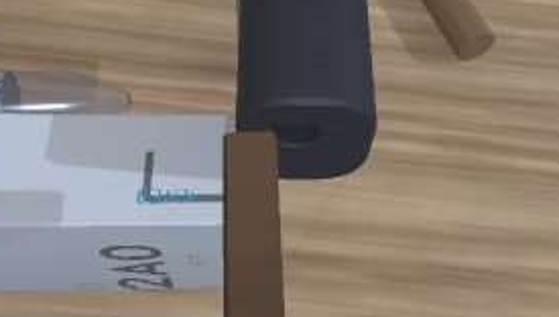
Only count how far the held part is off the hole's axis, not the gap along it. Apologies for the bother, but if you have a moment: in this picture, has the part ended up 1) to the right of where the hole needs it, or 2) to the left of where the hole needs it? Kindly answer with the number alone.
2
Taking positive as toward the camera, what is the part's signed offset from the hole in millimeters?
+9 mm
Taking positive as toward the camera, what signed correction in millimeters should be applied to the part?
-9 mm
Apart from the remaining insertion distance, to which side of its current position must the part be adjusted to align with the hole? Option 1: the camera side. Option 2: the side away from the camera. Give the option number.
2
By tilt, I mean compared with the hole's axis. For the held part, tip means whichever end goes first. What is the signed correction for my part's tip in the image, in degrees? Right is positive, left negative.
2.5°
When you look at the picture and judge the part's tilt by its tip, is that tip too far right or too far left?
The tip is too far left.
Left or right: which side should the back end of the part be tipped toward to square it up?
Left
